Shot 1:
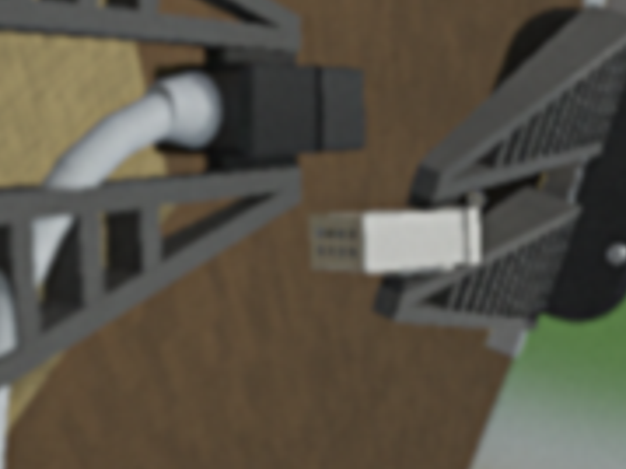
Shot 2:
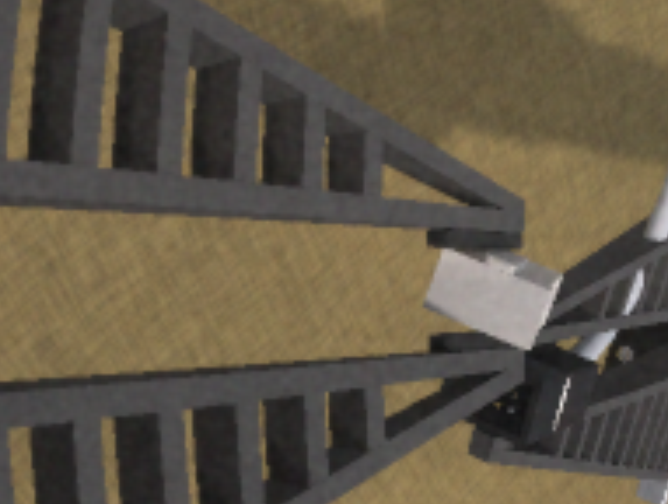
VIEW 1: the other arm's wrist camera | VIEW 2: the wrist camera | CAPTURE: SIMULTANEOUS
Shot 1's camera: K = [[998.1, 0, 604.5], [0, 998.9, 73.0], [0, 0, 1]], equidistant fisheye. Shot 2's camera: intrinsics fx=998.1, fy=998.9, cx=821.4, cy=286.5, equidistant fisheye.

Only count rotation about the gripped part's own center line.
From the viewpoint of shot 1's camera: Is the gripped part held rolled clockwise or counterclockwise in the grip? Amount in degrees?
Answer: 22 degrees counterclockwise
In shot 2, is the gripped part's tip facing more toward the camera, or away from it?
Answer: Away
